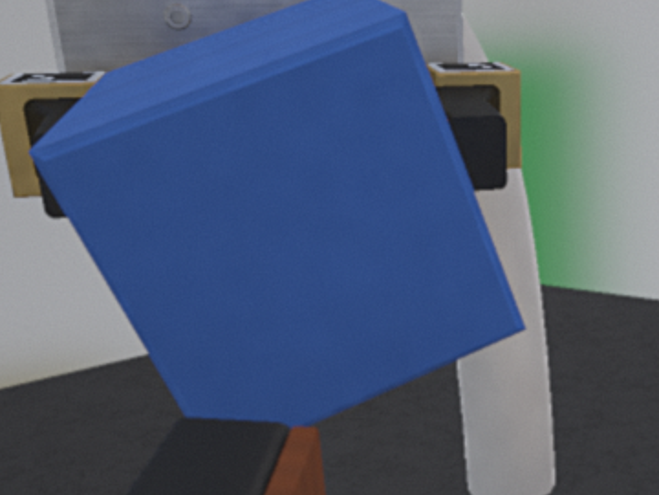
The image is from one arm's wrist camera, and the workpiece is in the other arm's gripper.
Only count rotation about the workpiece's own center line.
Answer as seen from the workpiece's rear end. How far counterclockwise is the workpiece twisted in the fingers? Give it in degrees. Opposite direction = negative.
-19
